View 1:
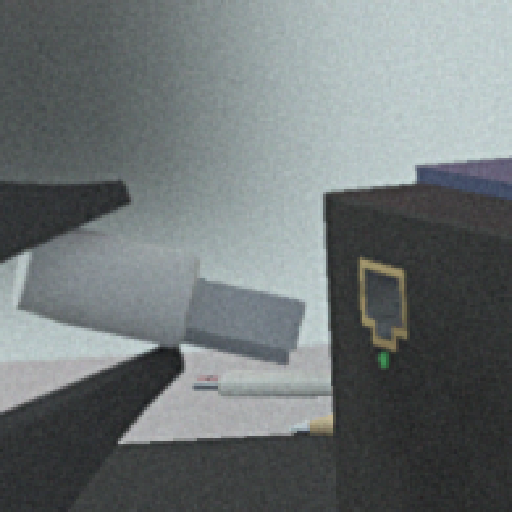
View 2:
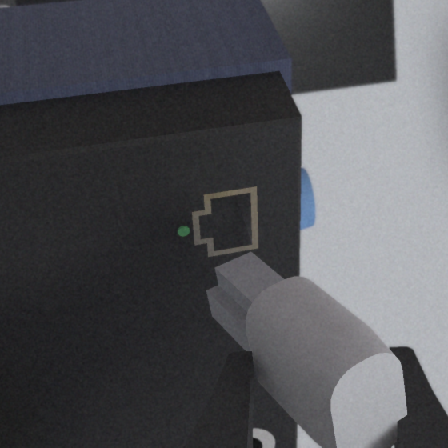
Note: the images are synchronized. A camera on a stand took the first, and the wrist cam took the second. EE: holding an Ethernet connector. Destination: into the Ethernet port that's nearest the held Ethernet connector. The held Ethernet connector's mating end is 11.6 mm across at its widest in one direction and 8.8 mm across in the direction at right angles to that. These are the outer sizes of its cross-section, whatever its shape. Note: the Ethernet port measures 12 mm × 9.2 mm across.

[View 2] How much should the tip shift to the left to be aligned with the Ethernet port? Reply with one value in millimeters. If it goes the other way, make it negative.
-2.2

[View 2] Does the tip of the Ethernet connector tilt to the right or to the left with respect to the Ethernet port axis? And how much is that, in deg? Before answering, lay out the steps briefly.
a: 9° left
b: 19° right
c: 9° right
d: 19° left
Tip at (238, 288)
30 mm back along its center line: (341, 383)
If it were straight, that would be at (284, 441)
The difference has a component of 71.1 px to the right
At about 7.43 px/mm, that's 71.1 / 7.43 = 9.6 mm
Its back end leans asin(9.6 / 30) = 19° that way, so its tip points to the left
So: d

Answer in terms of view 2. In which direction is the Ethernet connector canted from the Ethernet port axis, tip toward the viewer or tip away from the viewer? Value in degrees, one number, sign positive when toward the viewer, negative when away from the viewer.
-10

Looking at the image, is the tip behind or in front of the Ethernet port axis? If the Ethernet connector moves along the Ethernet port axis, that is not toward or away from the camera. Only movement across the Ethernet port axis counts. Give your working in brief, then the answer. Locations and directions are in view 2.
View 2: tip at (238, 288), Ethernet port at (231, 222)
View 1: tip at (293, 324), Ethernet port at (382, 297)
Let g be the gap along the axis, d the offset away from view 2's camera, and s the offset to the right in view 2
s ≈ -2.2 mm
In view 2 it looks 10.6 mm out along the axis: 0.66 g + 0.75 d + 0.01 s = 10.6
In view 1 it looks 12.2 mm out along the axis: 0.91 g - 0.41 d = 12.2
Solving: g = 14.2 mm, d = 1.7 mm
So: Behind

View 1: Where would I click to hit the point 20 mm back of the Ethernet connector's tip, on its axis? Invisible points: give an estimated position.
(147, 292)

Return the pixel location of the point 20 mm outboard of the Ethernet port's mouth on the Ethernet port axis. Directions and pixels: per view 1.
(245, 313)

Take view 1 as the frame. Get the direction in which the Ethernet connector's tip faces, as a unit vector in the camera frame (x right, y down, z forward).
[0.97, 0.22, 0.11]

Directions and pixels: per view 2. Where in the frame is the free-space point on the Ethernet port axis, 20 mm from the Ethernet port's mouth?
(257, 302)

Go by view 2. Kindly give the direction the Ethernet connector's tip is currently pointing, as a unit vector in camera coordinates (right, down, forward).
[-0.54, -0.31, 0.78]

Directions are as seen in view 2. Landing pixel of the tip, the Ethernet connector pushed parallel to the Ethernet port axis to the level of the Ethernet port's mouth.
(222, 233)

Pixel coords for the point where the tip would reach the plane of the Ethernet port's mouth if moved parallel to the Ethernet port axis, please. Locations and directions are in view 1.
(390, 313)

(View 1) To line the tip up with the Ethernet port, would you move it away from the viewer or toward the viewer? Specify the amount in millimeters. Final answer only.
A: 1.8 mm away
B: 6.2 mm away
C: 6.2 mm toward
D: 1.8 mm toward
A

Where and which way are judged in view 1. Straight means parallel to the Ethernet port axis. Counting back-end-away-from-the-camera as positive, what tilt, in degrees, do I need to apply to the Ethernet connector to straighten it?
-10 degrees

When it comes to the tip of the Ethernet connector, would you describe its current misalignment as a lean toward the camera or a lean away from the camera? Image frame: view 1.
Toward
